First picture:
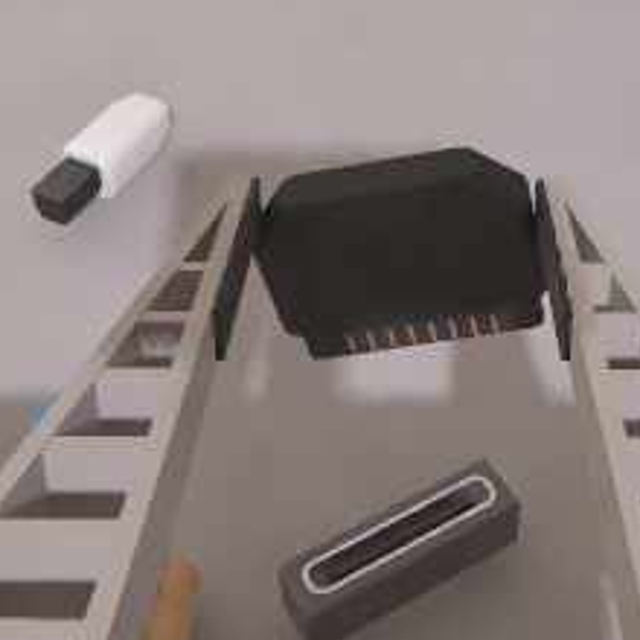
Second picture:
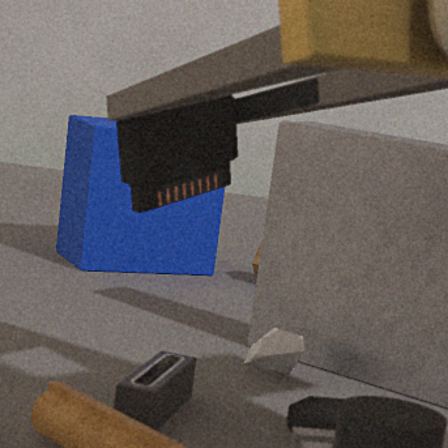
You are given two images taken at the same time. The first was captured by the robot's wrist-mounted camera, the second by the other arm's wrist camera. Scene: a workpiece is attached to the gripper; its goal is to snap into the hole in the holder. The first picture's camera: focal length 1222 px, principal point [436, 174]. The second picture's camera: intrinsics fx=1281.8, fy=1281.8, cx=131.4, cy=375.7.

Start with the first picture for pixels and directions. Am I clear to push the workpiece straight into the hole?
No. Swing the workpiece's tail end 13 deg right and 2 deg to the near side, pivoting on its bottom. Twist it 31 deg counterclockwise, as seen from its tail end. Move the workpiece 4 mm left and 2 mm to the near side. Then push it straight in.
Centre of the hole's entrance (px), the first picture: [401, 532]
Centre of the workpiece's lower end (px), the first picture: [426, 333]
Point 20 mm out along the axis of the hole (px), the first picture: [400, 455]
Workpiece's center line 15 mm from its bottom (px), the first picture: [400, 252]
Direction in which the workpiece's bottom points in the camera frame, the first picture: [0.21, 0.75, 0.63]
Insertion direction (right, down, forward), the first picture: [-0.01, 0.75, 0.67]
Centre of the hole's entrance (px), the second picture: [158, 369]
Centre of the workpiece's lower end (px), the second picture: [183, 197]
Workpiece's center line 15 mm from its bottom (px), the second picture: [179, 137]
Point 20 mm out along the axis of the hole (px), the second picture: [167, 292]
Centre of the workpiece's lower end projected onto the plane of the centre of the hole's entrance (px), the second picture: [162, 365]
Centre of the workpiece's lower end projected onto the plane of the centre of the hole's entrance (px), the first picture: [424, 518]
